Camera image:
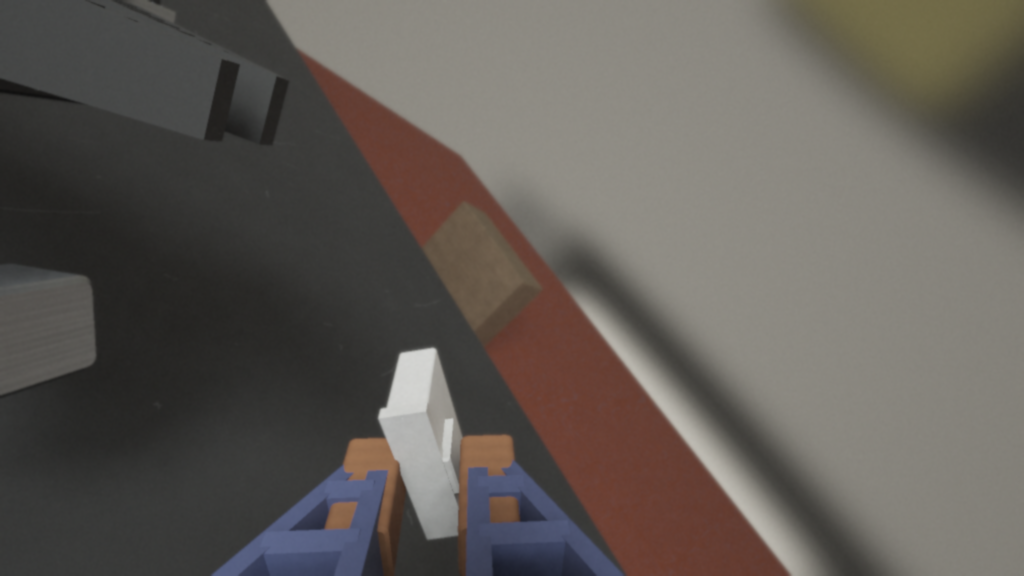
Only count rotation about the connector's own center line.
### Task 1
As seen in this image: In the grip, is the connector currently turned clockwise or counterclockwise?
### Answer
Counterclockwise
